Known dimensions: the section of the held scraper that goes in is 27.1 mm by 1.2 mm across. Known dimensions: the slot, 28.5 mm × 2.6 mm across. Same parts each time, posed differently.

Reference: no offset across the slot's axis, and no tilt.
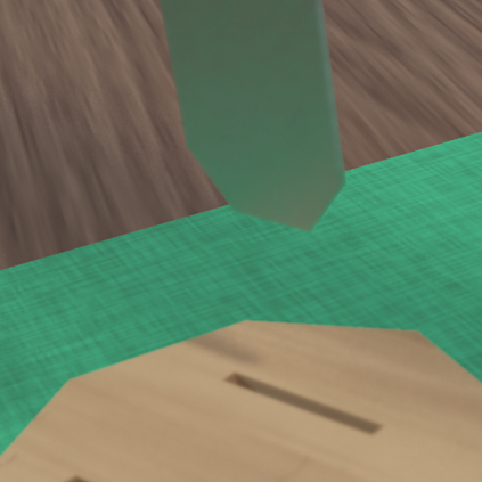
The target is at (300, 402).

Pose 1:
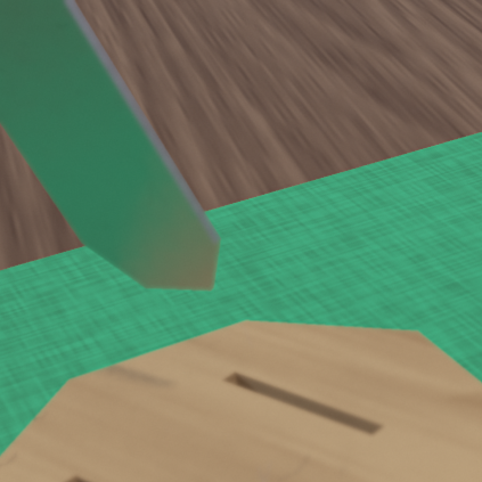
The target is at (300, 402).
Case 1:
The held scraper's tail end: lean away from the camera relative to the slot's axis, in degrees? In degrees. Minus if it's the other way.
0
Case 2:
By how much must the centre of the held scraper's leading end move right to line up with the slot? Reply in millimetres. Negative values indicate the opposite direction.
+13
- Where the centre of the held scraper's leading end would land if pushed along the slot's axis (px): (203, 411)

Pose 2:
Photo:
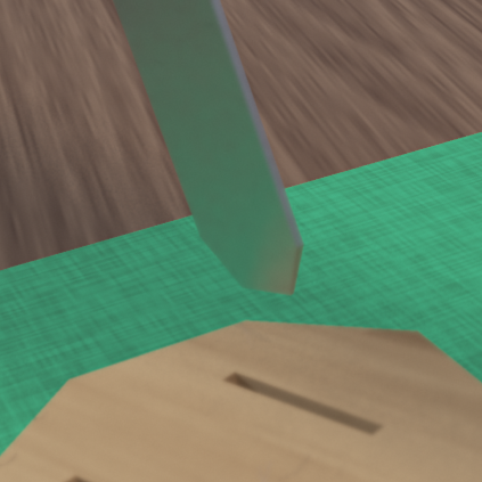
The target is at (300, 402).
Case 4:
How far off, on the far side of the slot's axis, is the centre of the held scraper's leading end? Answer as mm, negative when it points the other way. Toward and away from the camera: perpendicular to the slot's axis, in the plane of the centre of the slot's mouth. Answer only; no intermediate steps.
+17
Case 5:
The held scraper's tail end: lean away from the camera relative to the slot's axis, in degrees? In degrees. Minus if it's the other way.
+11
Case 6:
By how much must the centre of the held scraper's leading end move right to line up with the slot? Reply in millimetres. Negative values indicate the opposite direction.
+2
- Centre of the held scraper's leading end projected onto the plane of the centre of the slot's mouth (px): (276, 347)

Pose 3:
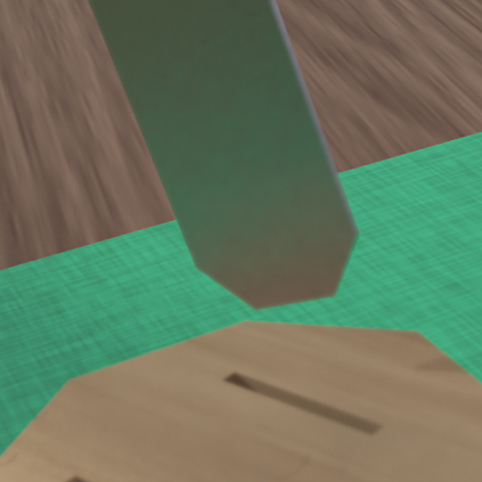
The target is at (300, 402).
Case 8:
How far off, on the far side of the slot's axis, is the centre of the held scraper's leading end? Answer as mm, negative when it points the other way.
+7
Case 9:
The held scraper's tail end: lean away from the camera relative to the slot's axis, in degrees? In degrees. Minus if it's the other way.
+12
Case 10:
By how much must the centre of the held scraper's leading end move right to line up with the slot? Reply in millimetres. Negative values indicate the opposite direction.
-1
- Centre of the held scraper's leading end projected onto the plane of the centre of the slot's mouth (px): (306, 374)

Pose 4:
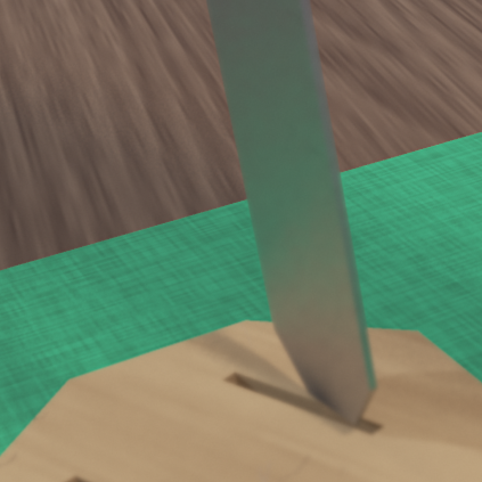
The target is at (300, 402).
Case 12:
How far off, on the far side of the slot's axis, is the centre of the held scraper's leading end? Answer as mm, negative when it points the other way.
-5
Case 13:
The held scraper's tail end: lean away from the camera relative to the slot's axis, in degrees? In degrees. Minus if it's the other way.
+5
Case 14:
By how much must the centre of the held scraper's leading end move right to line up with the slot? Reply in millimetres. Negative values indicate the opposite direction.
-4
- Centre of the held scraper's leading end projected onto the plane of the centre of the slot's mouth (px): (333, 414)

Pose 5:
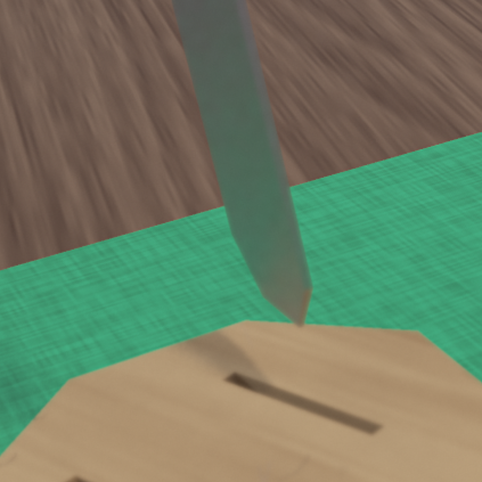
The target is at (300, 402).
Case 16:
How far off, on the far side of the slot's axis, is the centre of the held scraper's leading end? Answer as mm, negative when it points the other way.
+3
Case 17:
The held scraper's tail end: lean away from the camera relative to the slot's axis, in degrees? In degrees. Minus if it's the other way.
+4
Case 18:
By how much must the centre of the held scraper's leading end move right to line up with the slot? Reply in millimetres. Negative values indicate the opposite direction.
0
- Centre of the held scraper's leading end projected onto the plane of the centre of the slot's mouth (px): (295, 391)

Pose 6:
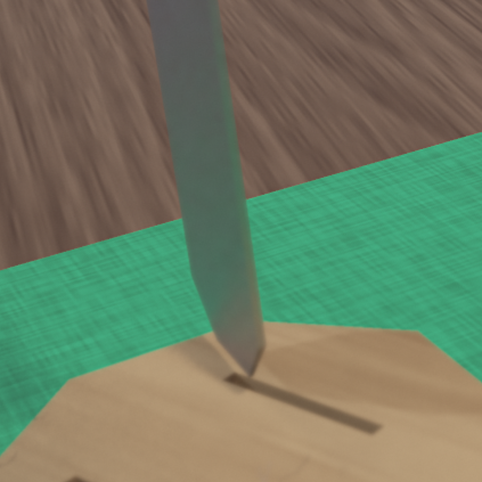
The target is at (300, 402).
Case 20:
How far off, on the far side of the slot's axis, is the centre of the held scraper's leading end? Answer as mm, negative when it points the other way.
+11
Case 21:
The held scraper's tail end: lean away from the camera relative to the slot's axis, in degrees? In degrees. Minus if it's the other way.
+1
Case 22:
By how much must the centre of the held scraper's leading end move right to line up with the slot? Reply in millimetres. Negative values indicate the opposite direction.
+8
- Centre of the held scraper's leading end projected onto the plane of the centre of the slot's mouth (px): (237, 372)

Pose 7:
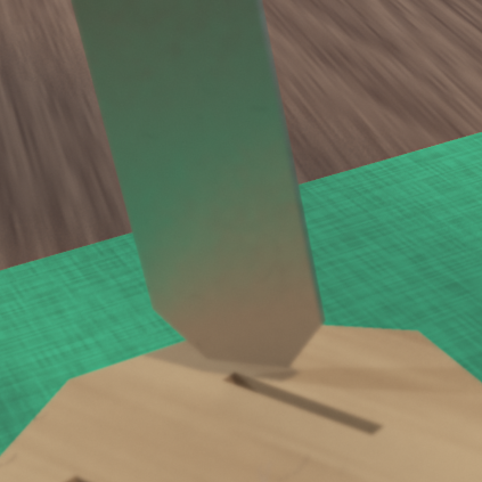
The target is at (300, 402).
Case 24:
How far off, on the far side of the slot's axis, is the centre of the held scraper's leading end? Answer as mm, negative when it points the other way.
+8
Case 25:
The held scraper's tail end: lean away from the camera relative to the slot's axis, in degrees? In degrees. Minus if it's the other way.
0
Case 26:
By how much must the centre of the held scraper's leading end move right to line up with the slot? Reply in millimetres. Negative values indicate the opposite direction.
+6
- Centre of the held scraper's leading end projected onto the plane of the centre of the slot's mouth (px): (251, 381)
